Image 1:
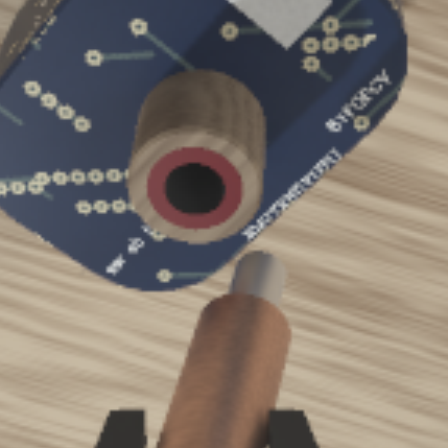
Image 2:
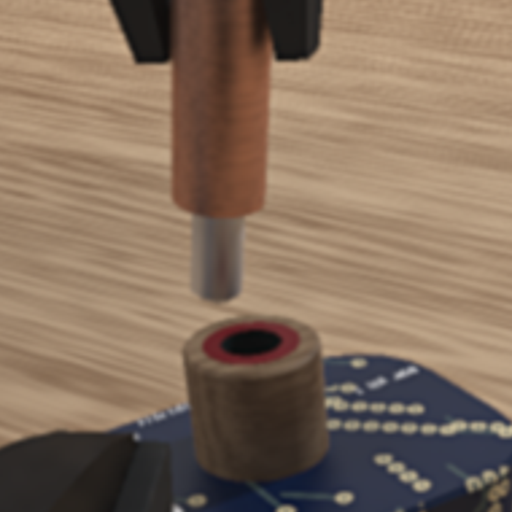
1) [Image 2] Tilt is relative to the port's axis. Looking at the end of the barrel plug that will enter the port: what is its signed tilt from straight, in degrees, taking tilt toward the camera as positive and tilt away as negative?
-4.1°

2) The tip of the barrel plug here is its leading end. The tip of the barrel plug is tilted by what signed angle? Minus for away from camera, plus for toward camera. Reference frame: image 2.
-4.1°

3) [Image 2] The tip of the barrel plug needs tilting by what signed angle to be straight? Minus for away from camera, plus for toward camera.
+4.1°

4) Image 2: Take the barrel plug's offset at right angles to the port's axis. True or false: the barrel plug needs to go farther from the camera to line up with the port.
False

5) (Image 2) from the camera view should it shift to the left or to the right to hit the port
to the right

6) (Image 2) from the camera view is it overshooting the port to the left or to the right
to the left

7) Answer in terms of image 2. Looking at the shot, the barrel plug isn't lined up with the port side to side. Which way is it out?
Left

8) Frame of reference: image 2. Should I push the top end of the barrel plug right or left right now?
Left
